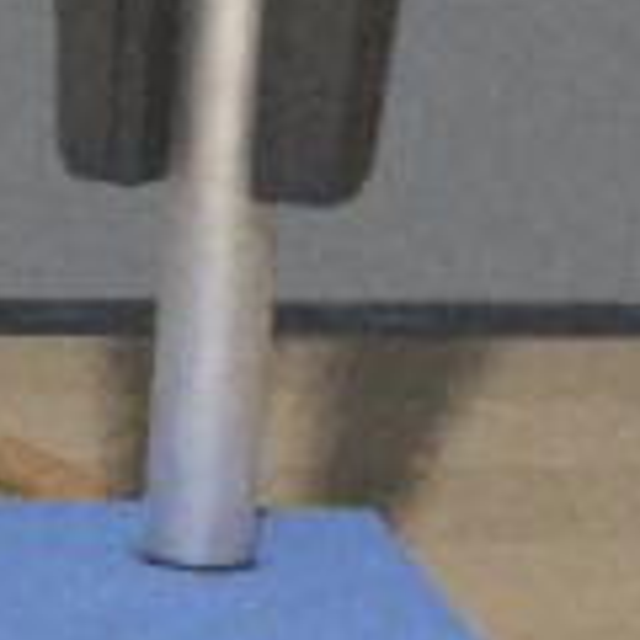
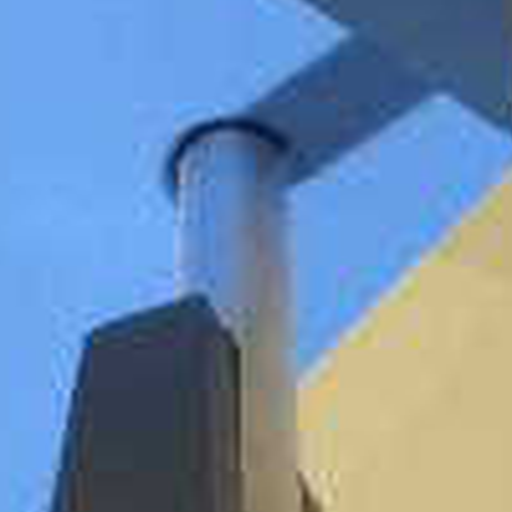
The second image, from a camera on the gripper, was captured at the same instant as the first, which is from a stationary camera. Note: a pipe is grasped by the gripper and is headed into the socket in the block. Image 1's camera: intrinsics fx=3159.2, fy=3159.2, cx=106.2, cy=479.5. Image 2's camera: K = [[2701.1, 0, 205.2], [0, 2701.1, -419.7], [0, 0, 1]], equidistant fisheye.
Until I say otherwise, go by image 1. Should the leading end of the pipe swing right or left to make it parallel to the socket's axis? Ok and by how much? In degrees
0 degrees

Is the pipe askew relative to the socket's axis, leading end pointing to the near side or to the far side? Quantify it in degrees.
0 degrees

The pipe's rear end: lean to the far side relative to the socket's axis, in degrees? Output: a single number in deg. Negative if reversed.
0

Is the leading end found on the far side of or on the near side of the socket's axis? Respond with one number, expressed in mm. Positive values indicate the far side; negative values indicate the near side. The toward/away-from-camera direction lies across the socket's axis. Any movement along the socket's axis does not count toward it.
0

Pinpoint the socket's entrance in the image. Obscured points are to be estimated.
(195, 552)

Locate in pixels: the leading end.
(197, 550)

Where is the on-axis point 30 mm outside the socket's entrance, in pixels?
(228, 110)

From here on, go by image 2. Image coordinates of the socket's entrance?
(231, 172)

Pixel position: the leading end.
(232, 175)

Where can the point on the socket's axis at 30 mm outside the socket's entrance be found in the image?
(235, 448)

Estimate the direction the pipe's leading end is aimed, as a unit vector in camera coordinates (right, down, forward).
[0.00, -0.37, 0.93]

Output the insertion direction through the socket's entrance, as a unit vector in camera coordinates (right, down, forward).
[0.00, -0.37, 0.93]

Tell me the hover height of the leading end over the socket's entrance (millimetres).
0 mm

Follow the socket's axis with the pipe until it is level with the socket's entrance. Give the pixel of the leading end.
(232, 173)

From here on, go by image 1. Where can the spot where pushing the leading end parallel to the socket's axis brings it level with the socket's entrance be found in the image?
(197, 553)
